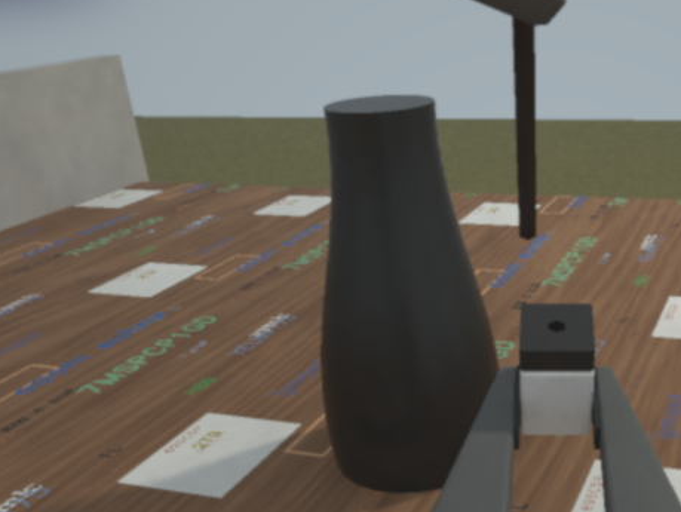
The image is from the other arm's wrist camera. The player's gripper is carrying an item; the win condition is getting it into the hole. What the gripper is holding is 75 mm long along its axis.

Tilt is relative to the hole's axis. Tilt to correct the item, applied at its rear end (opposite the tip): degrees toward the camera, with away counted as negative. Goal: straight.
-17°
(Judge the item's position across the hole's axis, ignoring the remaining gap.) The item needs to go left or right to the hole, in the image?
Right
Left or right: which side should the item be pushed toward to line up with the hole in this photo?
right
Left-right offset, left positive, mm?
5.5 mm
